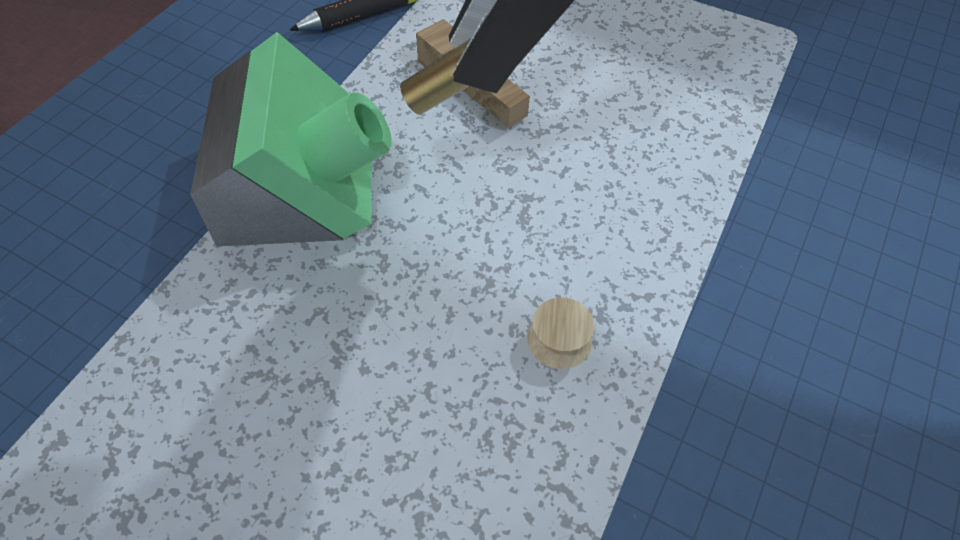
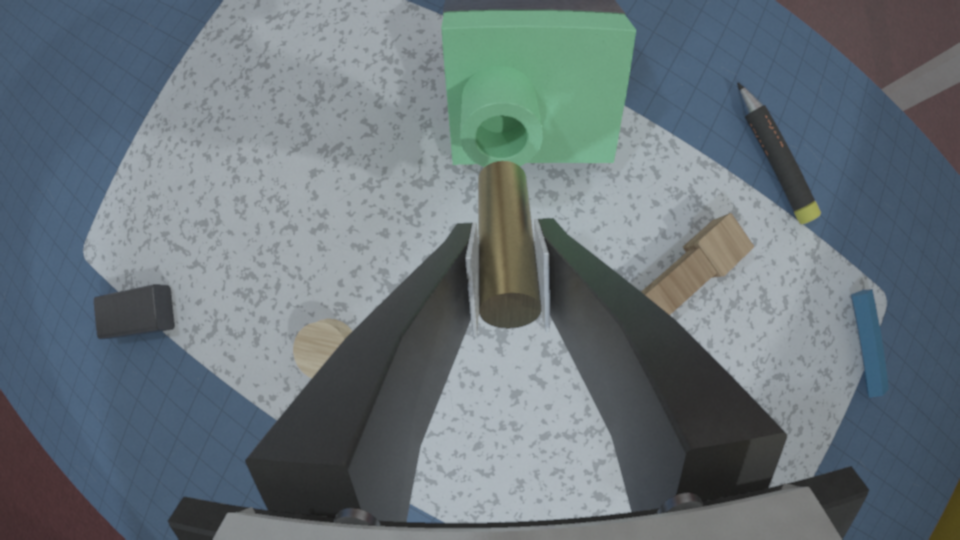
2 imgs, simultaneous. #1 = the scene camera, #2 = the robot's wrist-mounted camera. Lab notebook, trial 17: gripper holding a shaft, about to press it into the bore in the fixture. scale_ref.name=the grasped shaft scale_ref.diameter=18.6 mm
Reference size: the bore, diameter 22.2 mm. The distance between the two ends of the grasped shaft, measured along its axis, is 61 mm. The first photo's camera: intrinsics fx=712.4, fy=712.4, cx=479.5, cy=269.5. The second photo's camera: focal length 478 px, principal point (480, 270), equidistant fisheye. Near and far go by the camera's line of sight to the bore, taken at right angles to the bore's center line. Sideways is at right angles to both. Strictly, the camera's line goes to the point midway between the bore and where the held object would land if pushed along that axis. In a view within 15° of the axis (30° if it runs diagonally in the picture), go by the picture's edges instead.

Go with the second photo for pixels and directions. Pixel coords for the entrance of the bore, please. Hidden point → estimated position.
(501, 138)
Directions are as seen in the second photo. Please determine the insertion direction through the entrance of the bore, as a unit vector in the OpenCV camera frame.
[0.00, -0.77, 0.64]
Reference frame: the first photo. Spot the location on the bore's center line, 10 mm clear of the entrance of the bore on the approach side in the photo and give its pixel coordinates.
(384, 113)
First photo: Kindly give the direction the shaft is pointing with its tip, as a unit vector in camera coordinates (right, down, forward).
[-0.82, 0.37, 0.44]
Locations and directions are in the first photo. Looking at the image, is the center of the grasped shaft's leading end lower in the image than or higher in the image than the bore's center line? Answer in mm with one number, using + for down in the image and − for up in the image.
1
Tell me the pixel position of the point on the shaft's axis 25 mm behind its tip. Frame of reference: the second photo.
(505, 226)
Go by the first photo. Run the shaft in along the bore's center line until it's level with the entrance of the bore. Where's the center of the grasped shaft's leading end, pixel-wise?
(369, 124)
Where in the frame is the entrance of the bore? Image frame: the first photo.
(369, 122)
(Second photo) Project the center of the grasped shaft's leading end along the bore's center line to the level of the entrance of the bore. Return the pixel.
(499, 138)
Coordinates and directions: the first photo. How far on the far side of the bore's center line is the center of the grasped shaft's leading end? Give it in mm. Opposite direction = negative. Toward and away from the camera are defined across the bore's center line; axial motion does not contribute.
-1
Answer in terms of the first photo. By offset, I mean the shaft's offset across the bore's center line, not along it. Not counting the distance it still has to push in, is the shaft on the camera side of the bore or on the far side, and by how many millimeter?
On the camera side, 1 mm.
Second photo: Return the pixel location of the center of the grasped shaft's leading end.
(502, 180)
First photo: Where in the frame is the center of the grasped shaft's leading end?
(412, 98)
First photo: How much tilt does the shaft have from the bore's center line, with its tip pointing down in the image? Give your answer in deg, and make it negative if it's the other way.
0
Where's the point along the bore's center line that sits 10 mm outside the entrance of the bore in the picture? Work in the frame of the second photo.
(502, 151)
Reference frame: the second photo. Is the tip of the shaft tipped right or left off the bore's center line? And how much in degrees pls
0°
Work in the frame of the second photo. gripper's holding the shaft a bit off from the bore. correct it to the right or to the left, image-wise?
to the right
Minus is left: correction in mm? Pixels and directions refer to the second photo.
1 mm
